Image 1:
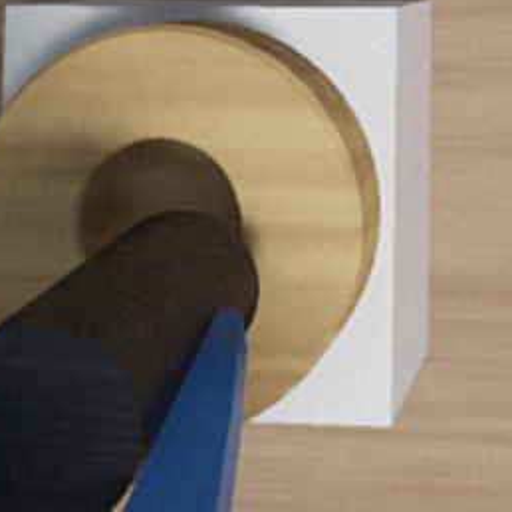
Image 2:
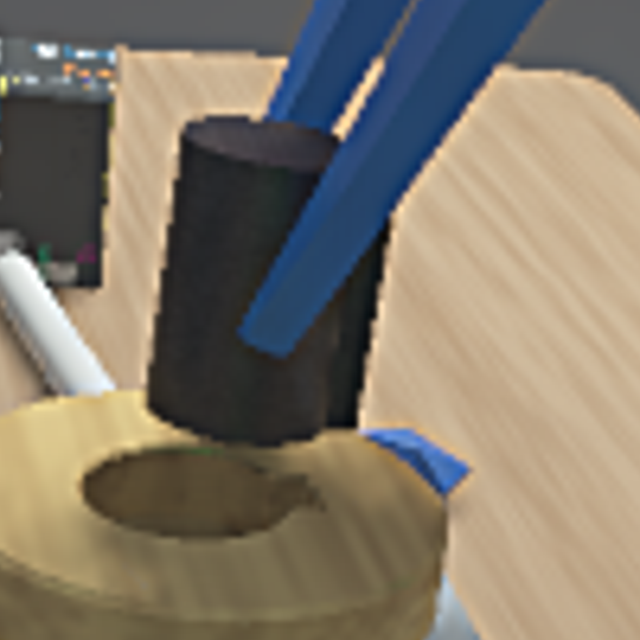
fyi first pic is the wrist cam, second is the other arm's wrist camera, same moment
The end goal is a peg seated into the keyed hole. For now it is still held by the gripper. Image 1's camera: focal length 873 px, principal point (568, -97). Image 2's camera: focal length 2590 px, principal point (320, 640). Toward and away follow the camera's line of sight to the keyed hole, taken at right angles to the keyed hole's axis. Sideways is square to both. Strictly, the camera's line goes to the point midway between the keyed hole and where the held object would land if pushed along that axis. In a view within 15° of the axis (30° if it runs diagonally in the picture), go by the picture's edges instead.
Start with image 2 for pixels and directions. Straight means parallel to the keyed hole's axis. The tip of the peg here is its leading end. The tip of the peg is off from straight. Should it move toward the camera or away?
away
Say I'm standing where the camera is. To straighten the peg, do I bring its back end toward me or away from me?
Toward
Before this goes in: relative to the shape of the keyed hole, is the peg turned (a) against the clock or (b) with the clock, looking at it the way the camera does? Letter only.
b
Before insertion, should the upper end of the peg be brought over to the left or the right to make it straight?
left
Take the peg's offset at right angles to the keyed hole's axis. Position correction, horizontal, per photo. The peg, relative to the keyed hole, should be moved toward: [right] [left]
Left
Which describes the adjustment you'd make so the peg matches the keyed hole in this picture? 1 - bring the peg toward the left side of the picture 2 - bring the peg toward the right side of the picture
1
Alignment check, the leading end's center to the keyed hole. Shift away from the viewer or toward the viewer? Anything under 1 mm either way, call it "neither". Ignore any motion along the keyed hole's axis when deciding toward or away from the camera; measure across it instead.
Toward
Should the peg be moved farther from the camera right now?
No
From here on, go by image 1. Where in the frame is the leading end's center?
(180, 289)
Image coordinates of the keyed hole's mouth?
(156, 222)
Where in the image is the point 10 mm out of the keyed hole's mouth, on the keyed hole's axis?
(115, 246)
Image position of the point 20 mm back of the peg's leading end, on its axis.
(98, 370)
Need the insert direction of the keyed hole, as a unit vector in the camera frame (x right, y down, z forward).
[0.06, 0.06, 1.00]
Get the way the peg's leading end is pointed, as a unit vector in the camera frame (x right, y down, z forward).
[0.00, 0.00, 1.00]
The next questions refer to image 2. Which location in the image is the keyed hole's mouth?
(184, 491)
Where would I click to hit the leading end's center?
(234, 412)
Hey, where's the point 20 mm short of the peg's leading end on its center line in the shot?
(260, 244)
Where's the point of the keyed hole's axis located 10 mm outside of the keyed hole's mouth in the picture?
(192, 409)
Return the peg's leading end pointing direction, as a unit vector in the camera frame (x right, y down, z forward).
[-0.16, 0.90, 0.41]
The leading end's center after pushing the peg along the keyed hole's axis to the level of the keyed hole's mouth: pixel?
(228, 464)
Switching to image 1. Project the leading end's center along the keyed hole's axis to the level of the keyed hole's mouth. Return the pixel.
(204, 271)
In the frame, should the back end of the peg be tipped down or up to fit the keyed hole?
up
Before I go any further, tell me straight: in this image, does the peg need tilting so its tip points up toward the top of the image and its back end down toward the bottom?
No
